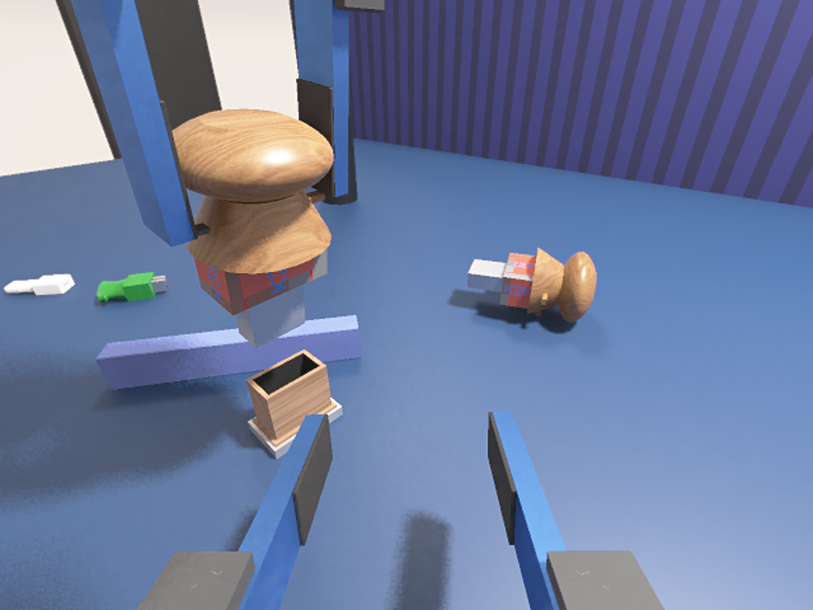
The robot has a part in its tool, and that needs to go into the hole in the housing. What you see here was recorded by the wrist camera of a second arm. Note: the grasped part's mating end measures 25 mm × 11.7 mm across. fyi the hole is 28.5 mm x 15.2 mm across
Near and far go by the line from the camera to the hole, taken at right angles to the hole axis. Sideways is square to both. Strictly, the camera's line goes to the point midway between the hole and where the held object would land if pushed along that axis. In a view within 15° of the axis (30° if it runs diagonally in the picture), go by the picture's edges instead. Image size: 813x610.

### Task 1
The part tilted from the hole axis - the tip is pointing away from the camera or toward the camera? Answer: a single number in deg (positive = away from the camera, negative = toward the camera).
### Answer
8
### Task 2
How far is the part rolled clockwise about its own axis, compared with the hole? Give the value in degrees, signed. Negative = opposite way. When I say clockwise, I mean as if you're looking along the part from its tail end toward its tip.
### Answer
-3
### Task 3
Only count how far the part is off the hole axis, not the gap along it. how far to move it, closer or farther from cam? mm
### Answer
farther, 6.5 mm
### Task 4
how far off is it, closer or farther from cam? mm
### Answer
closer, 6.5 mm
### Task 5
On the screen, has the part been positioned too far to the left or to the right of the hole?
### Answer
It has been positioned too far to the left.
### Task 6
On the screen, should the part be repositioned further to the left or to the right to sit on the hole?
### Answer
It should be repositioned further to the right.
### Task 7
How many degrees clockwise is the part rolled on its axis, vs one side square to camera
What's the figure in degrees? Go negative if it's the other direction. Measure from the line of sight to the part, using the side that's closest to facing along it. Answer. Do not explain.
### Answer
-30
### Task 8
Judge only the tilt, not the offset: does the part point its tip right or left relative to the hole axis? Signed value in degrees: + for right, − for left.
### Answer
-4
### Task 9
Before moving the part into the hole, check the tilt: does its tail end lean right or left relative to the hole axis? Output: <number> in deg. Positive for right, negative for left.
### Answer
4
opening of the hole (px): [286, 372]
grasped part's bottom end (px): [273, 329]
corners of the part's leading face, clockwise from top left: [241, 335], [288, 312], [303, 323], [256, 348]
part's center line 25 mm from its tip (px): [267, 282]
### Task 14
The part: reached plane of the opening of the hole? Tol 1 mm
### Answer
no
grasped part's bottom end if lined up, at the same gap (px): [276, 321]
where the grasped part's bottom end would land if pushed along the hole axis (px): [285, 381]
